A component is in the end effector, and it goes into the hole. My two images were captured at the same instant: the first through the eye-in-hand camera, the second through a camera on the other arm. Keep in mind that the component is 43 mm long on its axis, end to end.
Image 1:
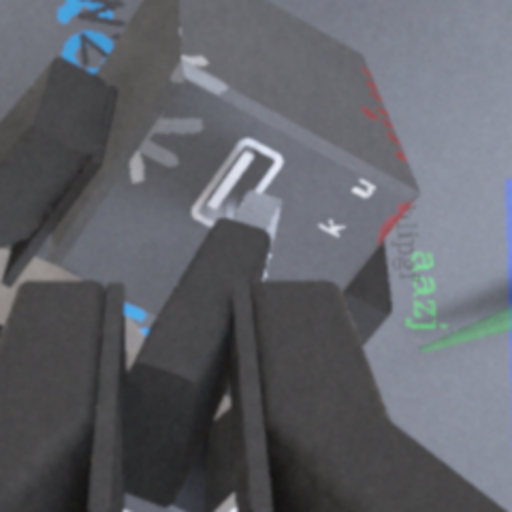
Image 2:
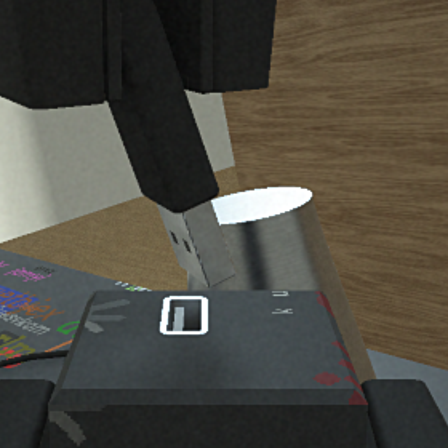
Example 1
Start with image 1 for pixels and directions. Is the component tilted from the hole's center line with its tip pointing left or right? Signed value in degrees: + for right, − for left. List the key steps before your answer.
Tip at [256, 234]
30 mm back along its center line: [190, 361]
If it were straight, that would be at [280, 396]
The difference has a component of 84.2 px left
At about 9.6 px/mm, that's 84.2 / 9.6 = 8.8 mm
Its rear end leans asin(8.8 / 30) = 17° that way, so its tip points right
Answer: 17
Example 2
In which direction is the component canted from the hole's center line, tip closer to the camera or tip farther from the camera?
Farther
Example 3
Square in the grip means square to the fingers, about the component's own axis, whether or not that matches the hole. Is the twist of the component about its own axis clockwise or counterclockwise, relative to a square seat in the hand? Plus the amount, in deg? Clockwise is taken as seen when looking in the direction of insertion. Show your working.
Across its tip, its midline runs from [239, 229] to [273, 240]
Square in the fingers, that would run from [239, 232] to [273, 237]
So it's rolled about 10° clockwise
Answer: Clockwise, 10°
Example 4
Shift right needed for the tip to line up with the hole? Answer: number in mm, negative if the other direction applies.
-1.8
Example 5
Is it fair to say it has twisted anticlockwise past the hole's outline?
Yes
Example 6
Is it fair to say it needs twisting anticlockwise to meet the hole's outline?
No
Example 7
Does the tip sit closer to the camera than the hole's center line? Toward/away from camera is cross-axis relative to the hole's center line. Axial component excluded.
No
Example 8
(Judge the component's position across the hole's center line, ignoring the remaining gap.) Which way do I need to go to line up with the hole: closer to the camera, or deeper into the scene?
Closer to the camera.
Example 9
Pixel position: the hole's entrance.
[236, 186]
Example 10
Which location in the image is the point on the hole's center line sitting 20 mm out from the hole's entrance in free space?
[247, 275]
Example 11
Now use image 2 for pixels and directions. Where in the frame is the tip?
[207, 270]
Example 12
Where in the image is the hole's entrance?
[184, 314]
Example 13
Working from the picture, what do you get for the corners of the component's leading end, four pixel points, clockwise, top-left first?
[179, 266], [205, 253], [237, 274], [209, 288]
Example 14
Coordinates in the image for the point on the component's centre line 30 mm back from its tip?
[136, 74]
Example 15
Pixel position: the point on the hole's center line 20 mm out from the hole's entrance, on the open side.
[184, 181]
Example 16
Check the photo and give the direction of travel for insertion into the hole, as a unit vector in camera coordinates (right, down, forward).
[0.00, 0.98, 0.20]
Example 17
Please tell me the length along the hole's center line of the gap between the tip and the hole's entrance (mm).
7.3 mm
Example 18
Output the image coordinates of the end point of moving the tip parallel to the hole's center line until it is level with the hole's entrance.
[207, 318]
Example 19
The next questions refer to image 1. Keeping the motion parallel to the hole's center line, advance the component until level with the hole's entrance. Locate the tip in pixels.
[252, 204]
